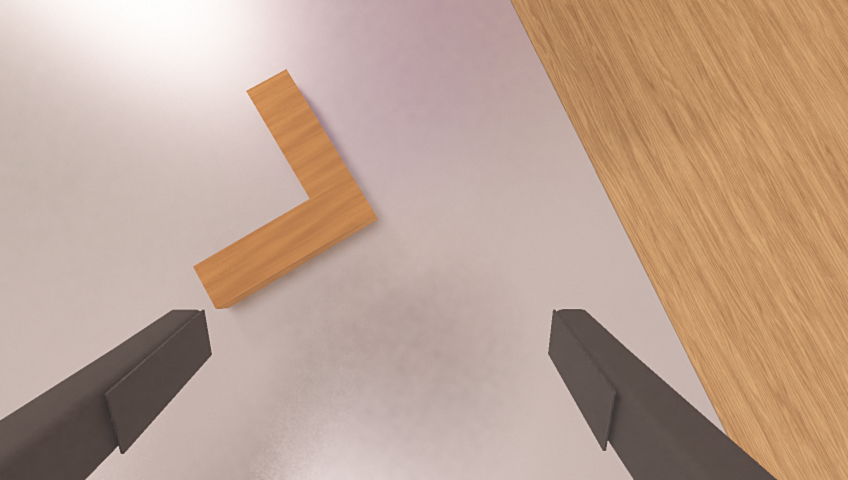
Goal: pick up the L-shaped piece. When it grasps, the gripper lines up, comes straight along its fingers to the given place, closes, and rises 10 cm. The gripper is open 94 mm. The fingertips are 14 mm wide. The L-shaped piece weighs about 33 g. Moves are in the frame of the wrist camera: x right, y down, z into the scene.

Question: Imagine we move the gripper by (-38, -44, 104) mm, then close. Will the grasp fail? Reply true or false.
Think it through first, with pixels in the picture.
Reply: Open fingertips: (244, 205) and (418, 206)
Their height above the table: 9 mm
Way in: clear.
The fingers overlap it by 8 mm from their tips.
Width at the pads: 52 mm
Once gripped, the pads press on it about 20° from head-on.
Weight: about 33 g
Center of mass: (294, 195)
The pads can hold that.
Answer: false
